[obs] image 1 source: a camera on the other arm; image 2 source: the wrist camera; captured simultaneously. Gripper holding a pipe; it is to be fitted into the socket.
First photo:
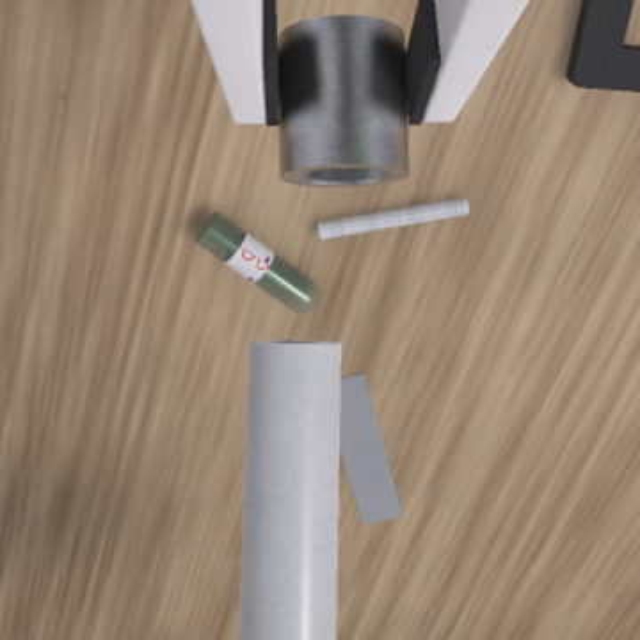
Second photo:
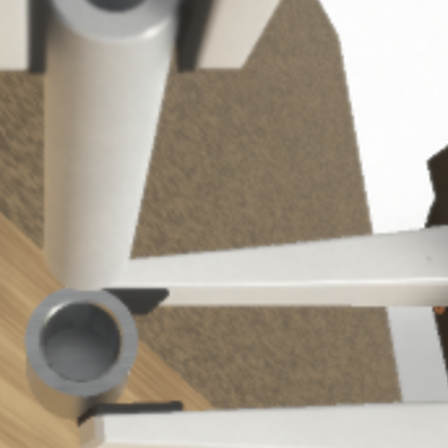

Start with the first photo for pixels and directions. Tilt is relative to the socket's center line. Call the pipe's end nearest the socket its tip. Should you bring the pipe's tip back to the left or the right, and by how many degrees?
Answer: The left, 2°

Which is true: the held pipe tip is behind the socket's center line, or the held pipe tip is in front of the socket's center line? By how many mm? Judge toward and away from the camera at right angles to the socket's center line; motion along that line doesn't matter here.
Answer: 1 mm in front

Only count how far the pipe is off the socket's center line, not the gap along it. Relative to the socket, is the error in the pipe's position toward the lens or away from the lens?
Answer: Toward the lens

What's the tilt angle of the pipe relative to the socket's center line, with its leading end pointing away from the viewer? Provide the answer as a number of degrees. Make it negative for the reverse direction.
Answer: 0

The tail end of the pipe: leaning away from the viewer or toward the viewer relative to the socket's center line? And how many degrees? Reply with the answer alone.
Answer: 0 degrees

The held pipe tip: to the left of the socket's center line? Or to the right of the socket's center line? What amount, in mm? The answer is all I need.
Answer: 9 mm left
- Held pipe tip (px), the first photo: (295, 341)
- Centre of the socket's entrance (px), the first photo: (344, 177)
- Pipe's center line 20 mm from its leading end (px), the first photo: (291, 469)
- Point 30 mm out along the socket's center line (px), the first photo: (348, 358)
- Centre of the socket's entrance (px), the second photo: (81, 339)
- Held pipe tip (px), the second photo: (86, 250)
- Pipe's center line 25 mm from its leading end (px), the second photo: (93, 189)
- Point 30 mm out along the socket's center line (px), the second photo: (88, 293)
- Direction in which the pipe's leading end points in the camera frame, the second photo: [-0.03, 0.41, 0.91]
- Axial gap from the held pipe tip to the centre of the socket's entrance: 27 mm
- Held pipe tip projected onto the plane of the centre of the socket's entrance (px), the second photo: (80, 296)
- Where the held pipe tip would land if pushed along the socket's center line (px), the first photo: (292, 176)

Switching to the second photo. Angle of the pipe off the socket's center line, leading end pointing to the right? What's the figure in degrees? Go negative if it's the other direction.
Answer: 1

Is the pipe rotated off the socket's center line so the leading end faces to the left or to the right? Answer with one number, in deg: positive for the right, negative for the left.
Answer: 1
